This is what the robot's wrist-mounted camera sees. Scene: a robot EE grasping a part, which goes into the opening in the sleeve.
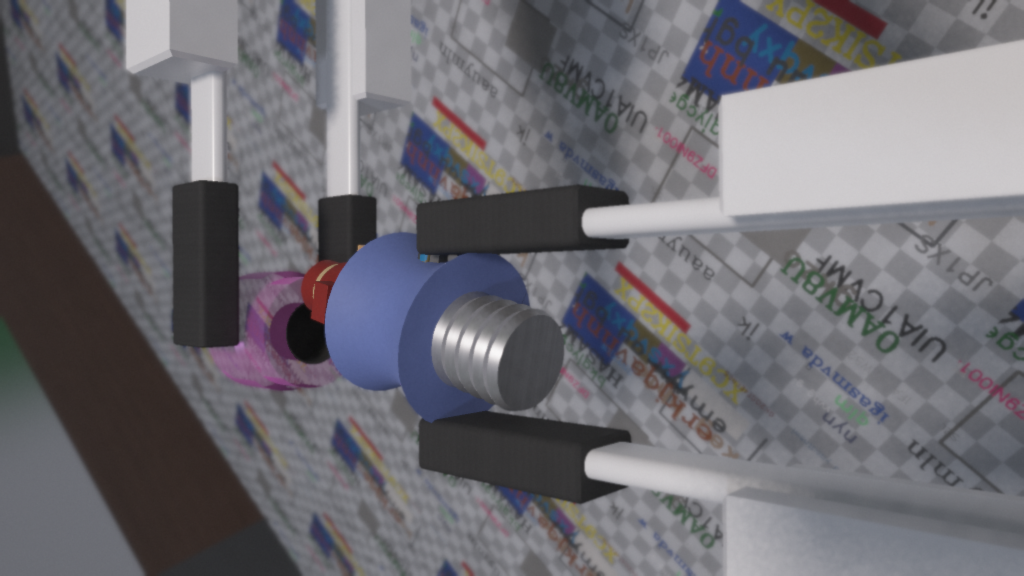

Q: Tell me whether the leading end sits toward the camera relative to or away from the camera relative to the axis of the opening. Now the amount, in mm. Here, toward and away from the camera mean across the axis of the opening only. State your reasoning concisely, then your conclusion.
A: Leading end at [323, 286], opening at [314, 332]
Gap along the axis ≈ 7.8 mm
Pushed straight in, it lands at [303, 286]
Its miss has a component of 12.6 px toward the camera
Scale that way ≈ 3.96 px/mm
Offset = 12.6 / 3.96 = 3.2 mm
So: Toward, 3.2 mm
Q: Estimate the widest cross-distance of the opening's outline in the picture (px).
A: 60 px
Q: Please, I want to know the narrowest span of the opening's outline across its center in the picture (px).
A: 51 px
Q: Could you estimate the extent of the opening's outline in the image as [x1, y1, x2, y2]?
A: [288, 302, 339, 362]
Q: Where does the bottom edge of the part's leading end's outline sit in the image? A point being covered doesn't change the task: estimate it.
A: [320, 311]
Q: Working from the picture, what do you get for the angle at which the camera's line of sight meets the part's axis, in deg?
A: 35°
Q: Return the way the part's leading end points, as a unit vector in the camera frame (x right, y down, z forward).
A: [-0.72, -0.20, 0.67]
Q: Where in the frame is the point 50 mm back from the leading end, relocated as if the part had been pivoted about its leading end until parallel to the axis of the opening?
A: [494, 284]
